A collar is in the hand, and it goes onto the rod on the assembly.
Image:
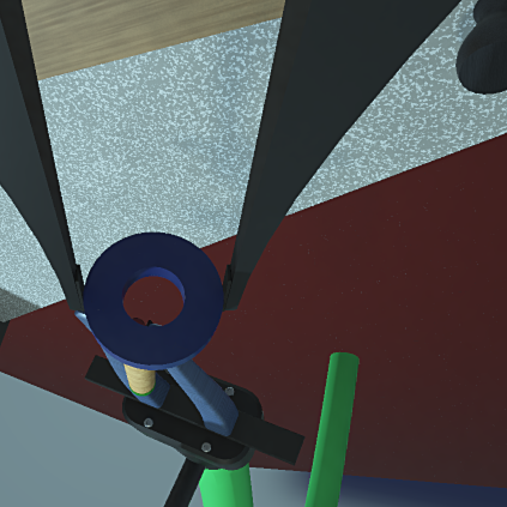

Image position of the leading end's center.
(153, 304)

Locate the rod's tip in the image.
(135, 327)

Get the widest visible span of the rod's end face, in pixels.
17 px

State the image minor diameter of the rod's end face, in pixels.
17 px

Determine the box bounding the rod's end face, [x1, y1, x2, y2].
[126, 318, 144, 335]

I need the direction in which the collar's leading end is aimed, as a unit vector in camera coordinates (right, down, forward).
[0.00, 0.24, 0.97]

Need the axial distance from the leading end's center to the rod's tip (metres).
0.009 m

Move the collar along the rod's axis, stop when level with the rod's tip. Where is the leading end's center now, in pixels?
(153, 313)

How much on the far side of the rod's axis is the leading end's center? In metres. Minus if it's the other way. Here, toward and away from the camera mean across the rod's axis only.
0.004

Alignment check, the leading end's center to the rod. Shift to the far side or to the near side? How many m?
near side, 0.004 m

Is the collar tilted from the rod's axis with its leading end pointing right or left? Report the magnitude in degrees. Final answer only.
0.0°
